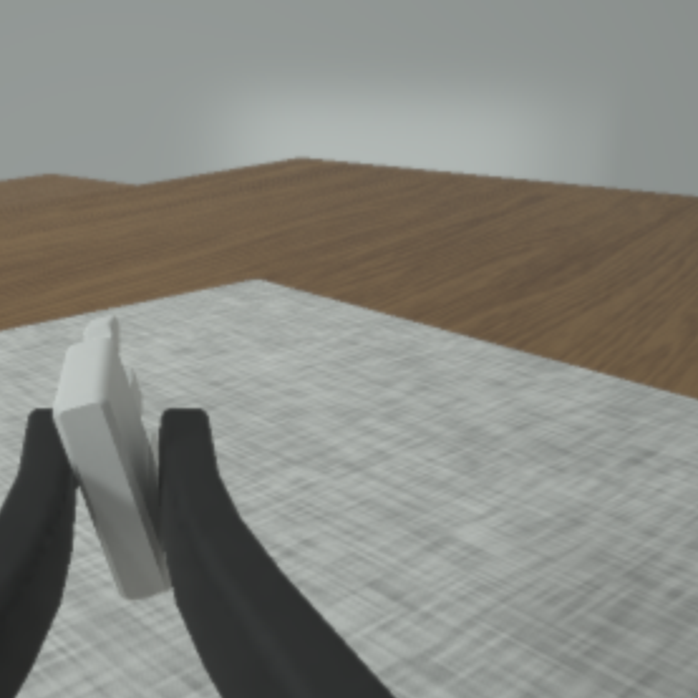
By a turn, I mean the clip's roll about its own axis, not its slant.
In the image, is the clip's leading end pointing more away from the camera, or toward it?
away
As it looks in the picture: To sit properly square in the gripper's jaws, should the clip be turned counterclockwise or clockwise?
clockwise
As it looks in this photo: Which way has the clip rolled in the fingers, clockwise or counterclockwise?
counterclockwise
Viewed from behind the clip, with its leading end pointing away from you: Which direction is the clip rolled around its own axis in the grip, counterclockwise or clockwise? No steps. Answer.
counterclockwise
